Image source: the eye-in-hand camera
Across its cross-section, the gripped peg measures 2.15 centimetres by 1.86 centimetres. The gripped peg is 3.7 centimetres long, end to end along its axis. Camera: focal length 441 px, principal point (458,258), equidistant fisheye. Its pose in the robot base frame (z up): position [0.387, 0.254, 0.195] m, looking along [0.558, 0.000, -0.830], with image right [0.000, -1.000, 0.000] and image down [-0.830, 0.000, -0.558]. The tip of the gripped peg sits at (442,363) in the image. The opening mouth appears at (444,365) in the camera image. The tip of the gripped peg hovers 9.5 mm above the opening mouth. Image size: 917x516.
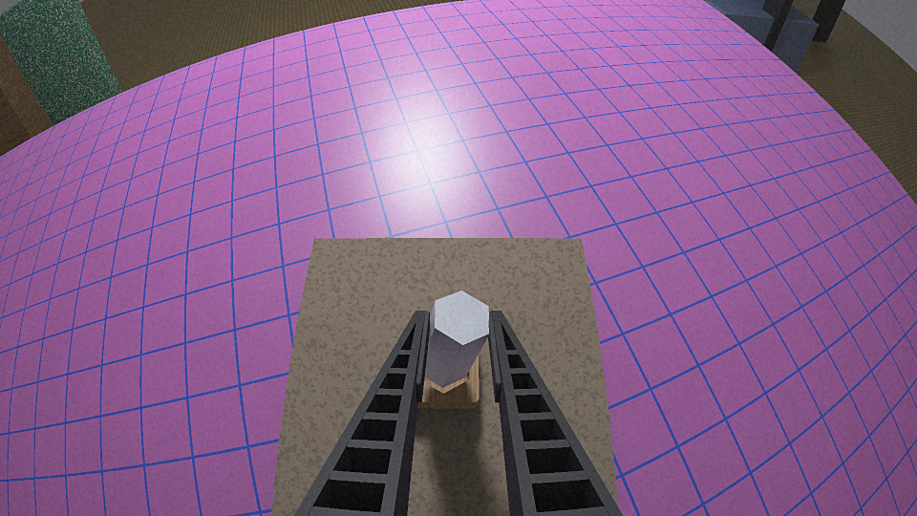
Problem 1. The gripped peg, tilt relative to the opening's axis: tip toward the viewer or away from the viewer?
Toward
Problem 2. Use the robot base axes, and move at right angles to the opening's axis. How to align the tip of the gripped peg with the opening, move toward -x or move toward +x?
+x
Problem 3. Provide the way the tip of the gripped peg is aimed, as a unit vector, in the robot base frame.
[-0.10, 0.21, -0.97]
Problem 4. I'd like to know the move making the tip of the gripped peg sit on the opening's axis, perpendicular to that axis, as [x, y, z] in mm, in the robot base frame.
[2.6, -0.2, 0.0]
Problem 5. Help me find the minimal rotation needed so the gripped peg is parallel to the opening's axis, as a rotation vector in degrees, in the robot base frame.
[-12, -6, 0]
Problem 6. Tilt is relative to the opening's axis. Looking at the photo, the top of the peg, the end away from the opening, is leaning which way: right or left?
right
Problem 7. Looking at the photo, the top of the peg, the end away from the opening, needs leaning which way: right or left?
left
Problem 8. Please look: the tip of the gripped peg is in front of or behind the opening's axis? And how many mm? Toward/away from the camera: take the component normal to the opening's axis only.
2.6 mm in front
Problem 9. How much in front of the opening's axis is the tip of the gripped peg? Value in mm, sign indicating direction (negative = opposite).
2.6
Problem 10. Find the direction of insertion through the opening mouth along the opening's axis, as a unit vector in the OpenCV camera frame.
[0.00, 0.56, 0.83]
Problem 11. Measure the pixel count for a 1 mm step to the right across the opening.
2.4
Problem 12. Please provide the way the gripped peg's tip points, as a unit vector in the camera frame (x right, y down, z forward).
[-0.21, 0.62, 0.75]
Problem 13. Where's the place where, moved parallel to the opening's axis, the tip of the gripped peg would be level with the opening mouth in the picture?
(443,371)
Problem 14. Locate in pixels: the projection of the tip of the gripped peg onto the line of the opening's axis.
(443,357)
